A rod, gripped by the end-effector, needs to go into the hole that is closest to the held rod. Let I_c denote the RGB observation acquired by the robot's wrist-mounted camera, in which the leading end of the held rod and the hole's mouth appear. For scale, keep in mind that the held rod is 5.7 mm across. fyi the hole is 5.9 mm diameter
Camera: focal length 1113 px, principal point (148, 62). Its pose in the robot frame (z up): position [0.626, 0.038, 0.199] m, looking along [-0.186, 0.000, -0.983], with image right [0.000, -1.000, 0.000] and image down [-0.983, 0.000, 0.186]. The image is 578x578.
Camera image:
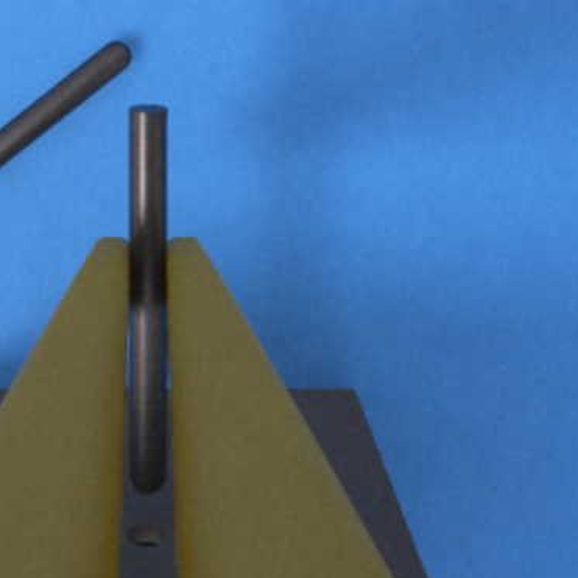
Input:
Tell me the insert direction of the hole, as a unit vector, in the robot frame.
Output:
[-1.00, 0.00, 0.00]

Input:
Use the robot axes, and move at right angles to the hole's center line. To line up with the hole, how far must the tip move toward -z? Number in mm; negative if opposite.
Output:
-4

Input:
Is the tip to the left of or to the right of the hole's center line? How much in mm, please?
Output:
0 mm

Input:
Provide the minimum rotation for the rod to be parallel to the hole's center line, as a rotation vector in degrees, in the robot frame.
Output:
[0, 0, 0]

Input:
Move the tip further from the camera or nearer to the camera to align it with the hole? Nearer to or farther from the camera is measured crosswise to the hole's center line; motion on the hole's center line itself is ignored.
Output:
nearer

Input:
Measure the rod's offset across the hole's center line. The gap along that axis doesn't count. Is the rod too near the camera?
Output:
No
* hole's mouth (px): (146, 534)
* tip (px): (147, 491)
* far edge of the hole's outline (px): (146, 522)
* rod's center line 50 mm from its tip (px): (148, 177)
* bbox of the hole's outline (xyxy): [126, 522, 165, 546]
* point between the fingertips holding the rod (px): (148, 260)
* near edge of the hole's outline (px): (146, 546)
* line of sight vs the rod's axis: 58.5°
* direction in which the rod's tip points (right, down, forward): [0.00, 0.98, 0.18]
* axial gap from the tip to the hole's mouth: 4 mm
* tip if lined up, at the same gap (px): (146, 508)
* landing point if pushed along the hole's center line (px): (147, 517)
